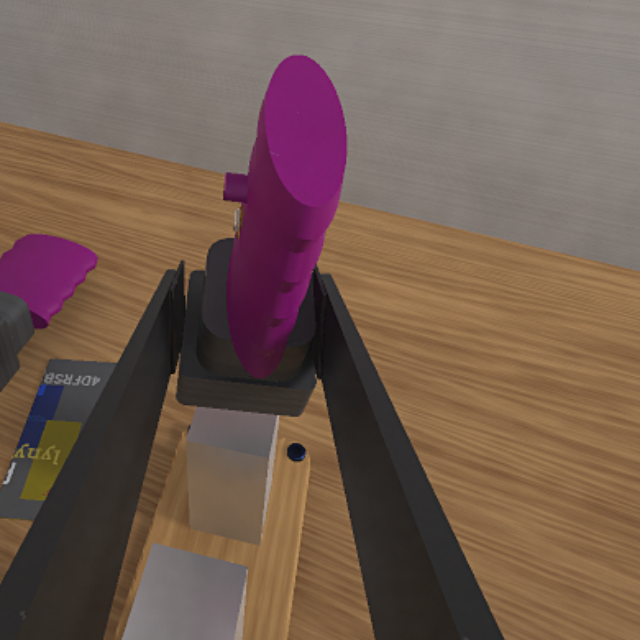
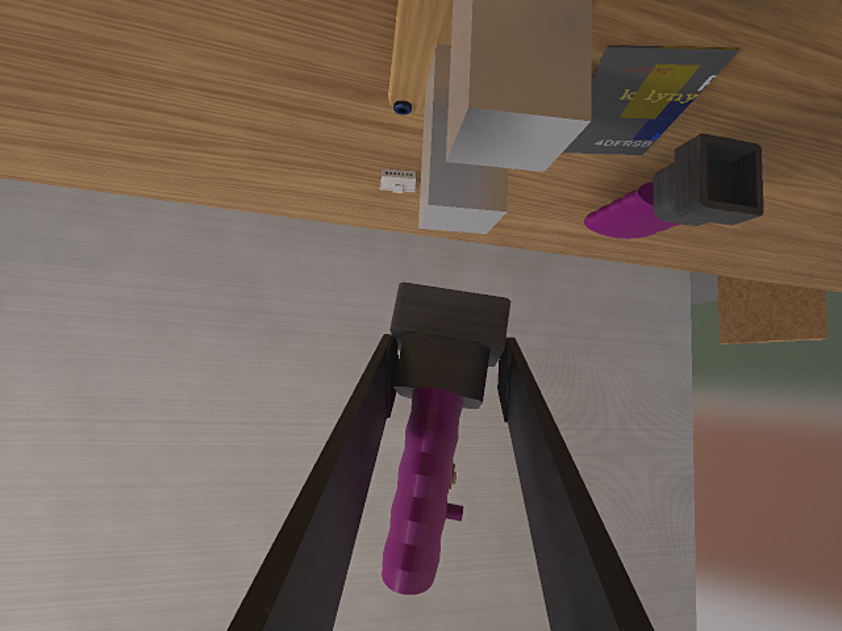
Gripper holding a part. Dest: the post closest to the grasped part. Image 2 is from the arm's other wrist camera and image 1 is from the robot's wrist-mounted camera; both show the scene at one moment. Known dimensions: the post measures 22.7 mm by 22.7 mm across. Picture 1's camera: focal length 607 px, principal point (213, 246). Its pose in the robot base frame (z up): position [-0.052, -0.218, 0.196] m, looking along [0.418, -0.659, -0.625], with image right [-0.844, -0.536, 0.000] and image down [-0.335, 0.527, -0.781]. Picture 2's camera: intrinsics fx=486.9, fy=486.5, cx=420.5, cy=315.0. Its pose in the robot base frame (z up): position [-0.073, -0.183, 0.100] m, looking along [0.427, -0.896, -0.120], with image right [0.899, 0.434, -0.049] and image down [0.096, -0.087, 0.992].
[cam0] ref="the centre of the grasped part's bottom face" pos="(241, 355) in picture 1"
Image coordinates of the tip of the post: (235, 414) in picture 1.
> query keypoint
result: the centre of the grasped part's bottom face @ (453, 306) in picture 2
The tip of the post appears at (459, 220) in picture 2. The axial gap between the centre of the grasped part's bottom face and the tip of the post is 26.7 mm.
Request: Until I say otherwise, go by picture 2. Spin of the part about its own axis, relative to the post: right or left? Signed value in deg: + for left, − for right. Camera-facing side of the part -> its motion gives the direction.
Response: 11

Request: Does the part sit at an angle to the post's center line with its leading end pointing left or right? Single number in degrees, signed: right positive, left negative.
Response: 7

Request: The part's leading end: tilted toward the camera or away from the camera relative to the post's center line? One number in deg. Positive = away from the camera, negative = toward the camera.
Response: 9

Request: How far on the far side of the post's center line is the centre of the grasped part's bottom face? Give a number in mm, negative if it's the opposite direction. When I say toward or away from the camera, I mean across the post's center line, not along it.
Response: -1.8

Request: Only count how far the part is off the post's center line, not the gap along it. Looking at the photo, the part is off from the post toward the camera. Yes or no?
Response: Yes

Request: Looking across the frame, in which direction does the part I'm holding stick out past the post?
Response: To the left.

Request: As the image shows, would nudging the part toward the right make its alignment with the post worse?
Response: No
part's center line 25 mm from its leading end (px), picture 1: (257, 295)
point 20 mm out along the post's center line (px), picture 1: (237, 367)
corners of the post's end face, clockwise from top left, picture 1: (206, 375), (282, 390), (269, 458), (185, 440)
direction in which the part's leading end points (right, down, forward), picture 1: [-0.11, 0.66, 0.74]
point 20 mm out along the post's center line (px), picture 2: (457, 285)
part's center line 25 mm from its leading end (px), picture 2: (439, 390)
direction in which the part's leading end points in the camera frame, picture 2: [0.18, -0.95, 0.27]
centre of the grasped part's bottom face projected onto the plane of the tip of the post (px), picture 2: (457, 218)
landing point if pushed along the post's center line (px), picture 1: (238, 419)

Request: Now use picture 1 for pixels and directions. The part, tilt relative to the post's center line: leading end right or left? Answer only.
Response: left

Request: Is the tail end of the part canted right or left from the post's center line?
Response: right

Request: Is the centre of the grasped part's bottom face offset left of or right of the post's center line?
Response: right

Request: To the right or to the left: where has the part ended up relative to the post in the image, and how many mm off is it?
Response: To the right, 0.8 mm
